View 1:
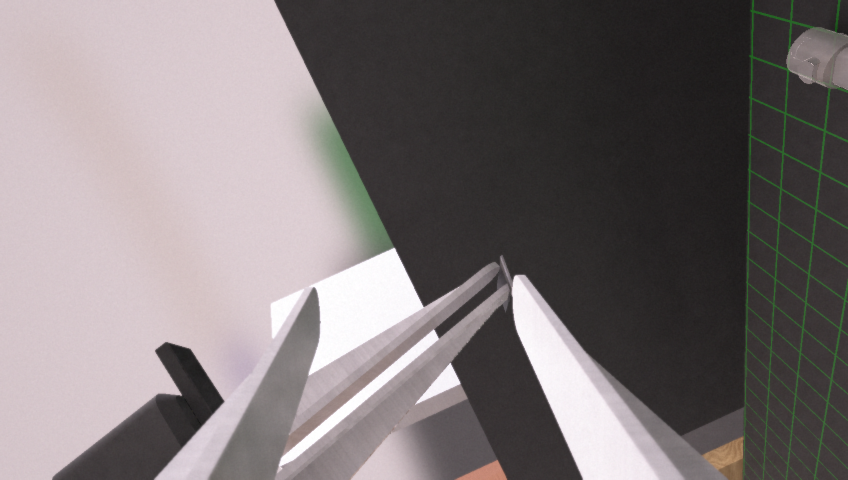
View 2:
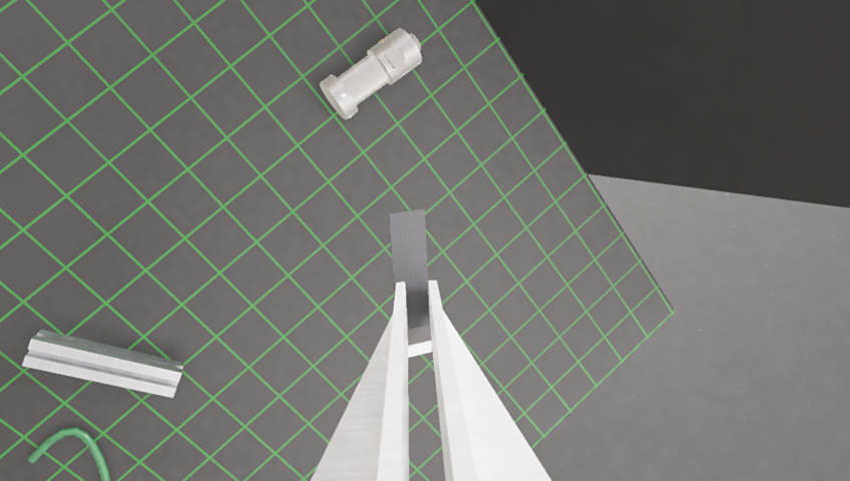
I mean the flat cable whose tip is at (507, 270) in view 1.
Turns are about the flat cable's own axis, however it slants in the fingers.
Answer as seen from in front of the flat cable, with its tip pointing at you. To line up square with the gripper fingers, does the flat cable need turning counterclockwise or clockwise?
Counterclockwise

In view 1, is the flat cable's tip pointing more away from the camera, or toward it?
Toward

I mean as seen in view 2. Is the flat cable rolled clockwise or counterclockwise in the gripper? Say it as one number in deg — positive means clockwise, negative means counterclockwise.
-22

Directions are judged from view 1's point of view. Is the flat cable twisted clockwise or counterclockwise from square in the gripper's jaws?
Clockwise
